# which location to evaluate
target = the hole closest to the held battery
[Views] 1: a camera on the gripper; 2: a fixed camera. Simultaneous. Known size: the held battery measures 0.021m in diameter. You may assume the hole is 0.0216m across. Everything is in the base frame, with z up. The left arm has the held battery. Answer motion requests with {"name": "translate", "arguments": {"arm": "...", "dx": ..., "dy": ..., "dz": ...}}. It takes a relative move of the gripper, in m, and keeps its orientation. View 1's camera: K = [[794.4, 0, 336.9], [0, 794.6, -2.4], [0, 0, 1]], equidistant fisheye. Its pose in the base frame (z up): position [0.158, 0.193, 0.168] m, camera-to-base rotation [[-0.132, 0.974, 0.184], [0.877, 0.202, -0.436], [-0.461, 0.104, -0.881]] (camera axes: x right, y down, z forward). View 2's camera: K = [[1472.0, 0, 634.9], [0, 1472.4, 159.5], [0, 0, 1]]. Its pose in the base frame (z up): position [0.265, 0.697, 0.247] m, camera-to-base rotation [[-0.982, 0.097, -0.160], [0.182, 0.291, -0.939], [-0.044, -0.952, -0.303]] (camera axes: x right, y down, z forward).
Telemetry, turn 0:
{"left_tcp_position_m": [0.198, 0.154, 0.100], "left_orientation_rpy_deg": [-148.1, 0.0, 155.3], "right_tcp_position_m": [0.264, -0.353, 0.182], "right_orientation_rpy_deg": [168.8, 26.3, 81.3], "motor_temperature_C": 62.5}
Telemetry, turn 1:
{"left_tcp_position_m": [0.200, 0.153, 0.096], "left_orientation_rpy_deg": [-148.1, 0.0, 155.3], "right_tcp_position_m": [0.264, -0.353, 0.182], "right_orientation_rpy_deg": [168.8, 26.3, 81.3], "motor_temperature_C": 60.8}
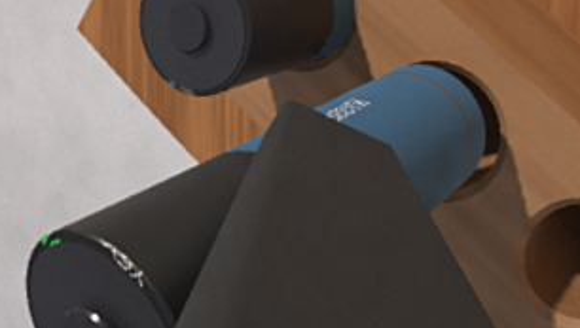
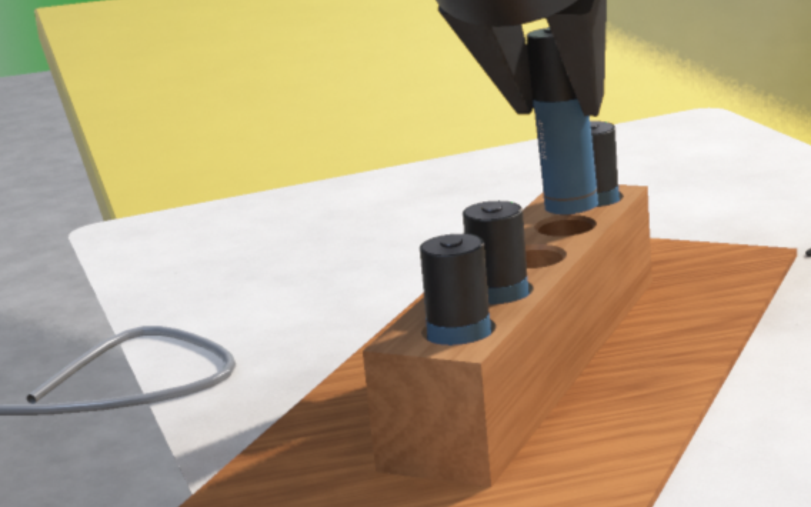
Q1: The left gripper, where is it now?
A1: [0.200, 0.153, 0.096]

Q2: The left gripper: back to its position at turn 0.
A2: {"name": "translate", "arguments": {"arm": "left", "dx": -0.002, "dy": 0.001, "dz": 0.004}}
